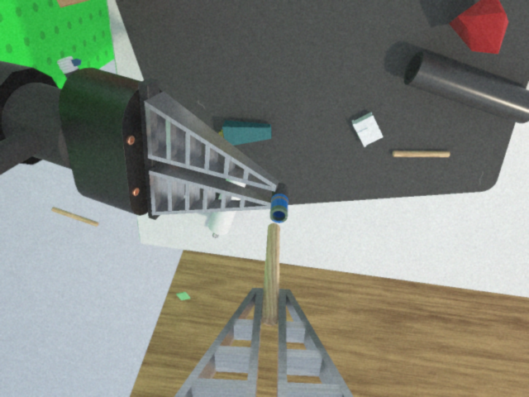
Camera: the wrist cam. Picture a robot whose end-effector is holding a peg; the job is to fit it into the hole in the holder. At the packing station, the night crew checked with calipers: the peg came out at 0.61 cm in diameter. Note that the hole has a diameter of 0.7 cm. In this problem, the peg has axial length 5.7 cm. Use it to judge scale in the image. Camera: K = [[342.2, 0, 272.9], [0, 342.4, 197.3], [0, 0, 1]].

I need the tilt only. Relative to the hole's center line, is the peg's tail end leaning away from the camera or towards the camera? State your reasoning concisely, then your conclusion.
If it were straight, the peg would be seen about 41° from end-on
It's seen about 36° from end-on
Its tail end leans 41 - 36 = 5° towards the camera, so its tip points away from the camera
So: Towards
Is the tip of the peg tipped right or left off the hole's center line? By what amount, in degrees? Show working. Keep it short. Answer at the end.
Tip at (273,227)
50 mm back along its center line: (270,306)
If it were straight, that would be at (267,312)
The difference has a component of 2.7 px right
At about 2.66 px/mm, that's 2.7 / 2.66 = 1.0 mm
Its tail end leans asin(1.0 / 50) = 1° that way, so its tip points left
So: 1° left
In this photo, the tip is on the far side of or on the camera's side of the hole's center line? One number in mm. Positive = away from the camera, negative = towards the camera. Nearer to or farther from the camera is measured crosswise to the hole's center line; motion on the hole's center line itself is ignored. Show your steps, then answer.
Tip at (273,227), hole at (278,216)
Gap along the axis ≈ 8.9 mm
Pushed straight in, it lands at (274,215)
Its miss has a component of 0.1 px towards the camera
Scale that way ≈ 1.51 px/mm
Offset = 0.1 / 1.51 = 0.1 mm
So: -0.1
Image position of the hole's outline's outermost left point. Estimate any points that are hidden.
(272,215)
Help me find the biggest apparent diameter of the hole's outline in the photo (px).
13
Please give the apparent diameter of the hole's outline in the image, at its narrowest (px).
10
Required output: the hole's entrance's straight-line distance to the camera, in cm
17.8 cm
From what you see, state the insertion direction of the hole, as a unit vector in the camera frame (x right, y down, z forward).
[0.05, -0.58, 0.81]
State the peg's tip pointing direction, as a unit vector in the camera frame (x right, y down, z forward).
[0.03, -0.52, 0.85]
